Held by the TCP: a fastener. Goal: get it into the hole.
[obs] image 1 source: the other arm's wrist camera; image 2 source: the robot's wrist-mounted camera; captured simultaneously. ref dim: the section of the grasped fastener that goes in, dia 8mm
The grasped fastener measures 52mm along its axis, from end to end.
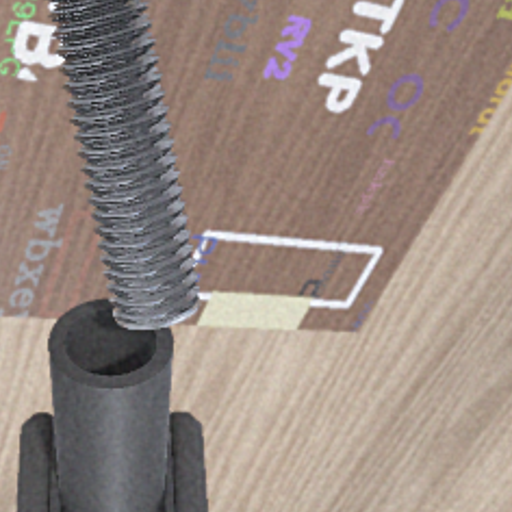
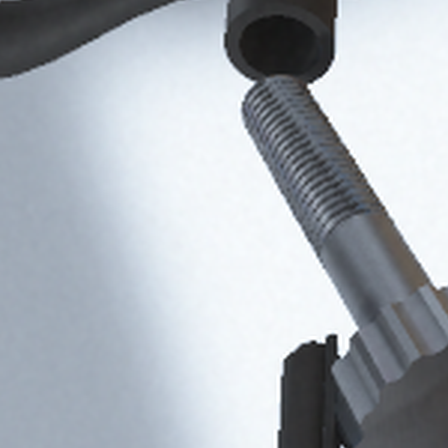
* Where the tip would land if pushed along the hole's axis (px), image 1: [156, 346]
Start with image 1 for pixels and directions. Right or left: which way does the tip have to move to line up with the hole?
Left
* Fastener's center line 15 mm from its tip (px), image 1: [124, 139]
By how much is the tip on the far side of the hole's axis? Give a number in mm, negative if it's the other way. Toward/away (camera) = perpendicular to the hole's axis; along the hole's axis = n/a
-0.6
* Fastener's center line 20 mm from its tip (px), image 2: [337, 209]
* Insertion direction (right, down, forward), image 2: [-0.03, -0.83, 0.56]
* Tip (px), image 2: [275, 106]
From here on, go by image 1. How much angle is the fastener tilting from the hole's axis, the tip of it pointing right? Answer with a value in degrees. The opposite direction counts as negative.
12
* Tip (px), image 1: [157, 312]
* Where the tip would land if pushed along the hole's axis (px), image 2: [277, 77]
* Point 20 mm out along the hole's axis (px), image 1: [109, 153]
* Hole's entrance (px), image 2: [280, 47]
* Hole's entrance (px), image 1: [110, 341]
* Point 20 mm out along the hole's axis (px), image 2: [270, 189]
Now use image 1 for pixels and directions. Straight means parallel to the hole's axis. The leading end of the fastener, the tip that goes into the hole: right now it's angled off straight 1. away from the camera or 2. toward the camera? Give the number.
2
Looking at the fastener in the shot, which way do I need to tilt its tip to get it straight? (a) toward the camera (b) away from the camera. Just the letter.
b
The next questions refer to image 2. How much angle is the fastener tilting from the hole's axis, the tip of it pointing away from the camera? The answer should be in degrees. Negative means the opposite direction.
15
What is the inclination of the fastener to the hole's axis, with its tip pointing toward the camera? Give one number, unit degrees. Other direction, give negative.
-15
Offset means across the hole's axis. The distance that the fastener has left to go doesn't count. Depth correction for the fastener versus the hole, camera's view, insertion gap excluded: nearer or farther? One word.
nearer
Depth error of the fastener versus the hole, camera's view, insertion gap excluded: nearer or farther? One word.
farther
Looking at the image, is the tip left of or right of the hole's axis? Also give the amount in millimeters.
0.0 mm
